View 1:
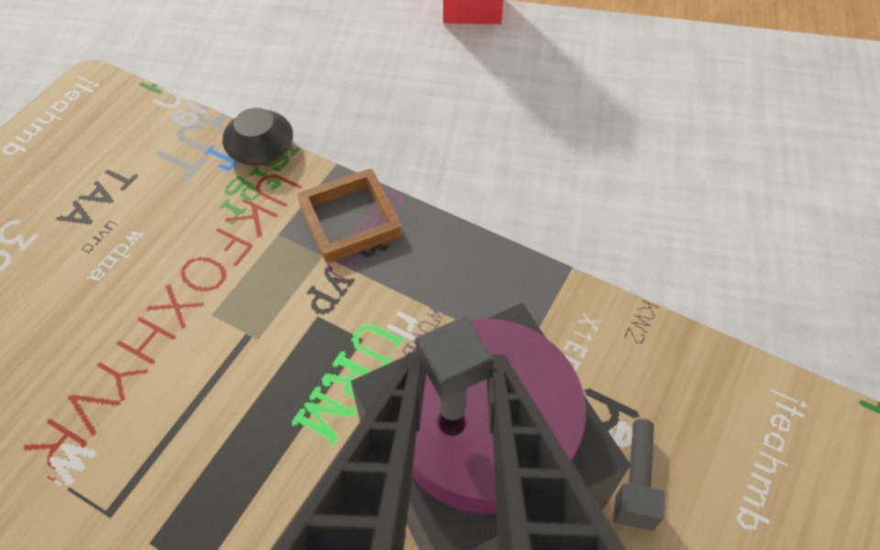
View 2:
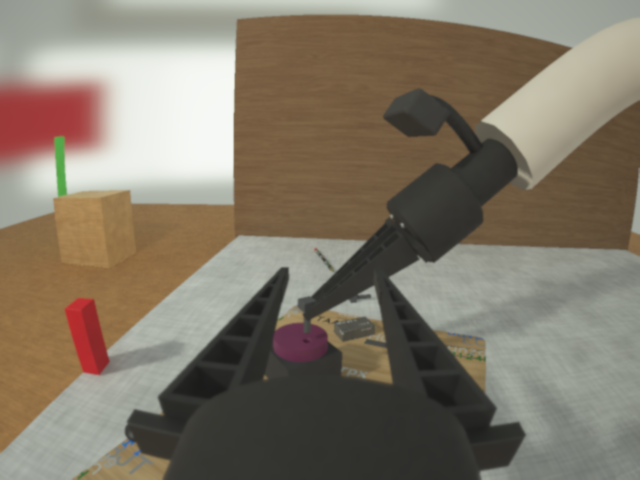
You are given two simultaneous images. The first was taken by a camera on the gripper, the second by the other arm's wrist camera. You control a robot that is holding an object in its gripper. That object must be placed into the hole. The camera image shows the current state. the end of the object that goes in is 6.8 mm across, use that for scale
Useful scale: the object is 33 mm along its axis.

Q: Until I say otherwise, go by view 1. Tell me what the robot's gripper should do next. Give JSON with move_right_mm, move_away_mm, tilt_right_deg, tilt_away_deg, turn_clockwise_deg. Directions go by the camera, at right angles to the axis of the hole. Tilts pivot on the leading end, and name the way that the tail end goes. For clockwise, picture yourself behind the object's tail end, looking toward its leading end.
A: {"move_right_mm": 0.0, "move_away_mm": 0.0, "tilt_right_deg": 0, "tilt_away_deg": 0, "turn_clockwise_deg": 0}
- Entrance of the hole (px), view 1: x=452, y=422
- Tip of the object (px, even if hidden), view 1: x=452, y=408
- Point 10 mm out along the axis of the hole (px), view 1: x=452, y=407
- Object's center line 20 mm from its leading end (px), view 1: x=453, y=374
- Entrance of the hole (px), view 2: x=307, y=340
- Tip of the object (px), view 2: x=307, y=332
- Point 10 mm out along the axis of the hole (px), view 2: x=307, y=331
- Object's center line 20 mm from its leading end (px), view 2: x=307, y=312
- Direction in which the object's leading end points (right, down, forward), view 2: [-0.02, 0.97, 0.25]
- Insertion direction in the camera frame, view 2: [-0.02, 0.97, 0.25]
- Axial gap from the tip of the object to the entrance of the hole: 9.0 mm
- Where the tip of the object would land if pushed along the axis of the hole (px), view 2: x=307, y=340
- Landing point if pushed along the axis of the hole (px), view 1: x=452, y=422
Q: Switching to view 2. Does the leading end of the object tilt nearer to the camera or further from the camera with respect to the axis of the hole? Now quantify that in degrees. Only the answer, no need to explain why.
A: 0°
